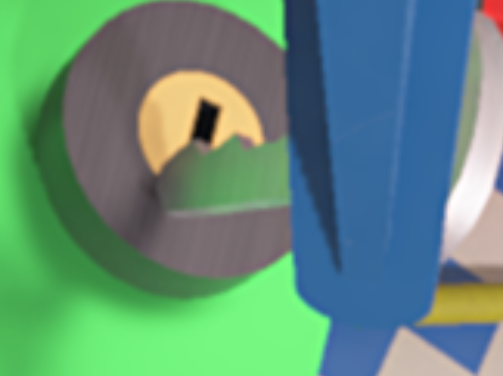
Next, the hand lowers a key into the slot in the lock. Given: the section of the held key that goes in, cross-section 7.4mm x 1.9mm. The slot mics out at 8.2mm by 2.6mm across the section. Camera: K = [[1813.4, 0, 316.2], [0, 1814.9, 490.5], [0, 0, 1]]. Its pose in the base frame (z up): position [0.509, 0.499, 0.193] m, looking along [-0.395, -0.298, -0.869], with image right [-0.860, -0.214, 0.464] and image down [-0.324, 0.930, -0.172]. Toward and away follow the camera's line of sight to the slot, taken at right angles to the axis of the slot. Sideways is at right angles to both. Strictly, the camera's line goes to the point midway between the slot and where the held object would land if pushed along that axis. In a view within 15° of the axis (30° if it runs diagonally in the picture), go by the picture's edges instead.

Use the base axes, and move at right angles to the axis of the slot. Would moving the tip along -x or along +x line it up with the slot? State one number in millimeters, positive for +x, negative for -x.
-2.7
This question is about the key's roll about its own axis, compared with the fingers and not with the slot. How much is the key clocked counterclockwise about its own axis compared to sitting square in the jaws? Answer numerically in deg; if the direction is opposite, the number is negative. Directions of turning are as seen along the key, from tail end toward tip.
11
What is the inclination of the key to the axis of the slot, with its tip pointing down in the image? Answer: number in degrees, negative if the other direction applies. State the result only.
-14
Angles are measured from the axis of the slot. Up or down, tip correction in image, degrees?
Down 14°
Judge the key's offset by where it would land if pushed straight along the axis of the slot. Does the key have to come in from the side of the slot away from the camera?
No
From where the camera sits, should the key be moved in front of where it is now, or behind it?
behind
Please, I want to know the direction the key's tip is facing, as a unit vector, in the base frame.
[0.18, -0.18, -0.97]
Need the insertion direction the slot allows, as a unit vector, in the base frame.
[0.00, 0.00, -1.00]
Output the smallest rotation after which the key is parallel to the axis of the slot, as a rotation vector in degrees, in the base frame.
[10, 10, 0]
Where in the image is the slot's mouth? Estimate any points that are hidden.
(201, 136)
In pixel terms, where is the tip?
(165, 180)
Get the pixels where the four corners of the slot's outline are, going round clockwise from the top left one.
(199, 95), (222, 106), (203, 178), (180, 167)
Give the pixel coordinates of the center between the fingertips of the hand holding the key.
(395, 143)
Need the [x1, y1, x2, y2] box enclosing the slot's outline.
[180, 95, 222, 178]
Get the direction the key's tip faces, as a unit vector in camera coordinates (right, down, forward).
[-0.57, -0.06, 0.82]
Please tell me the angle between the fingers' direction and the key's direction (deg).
43°
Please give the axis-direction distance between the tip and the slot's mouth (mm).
1.0 mm
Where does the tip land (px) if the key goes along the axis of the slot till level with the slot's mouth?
(162, 183)
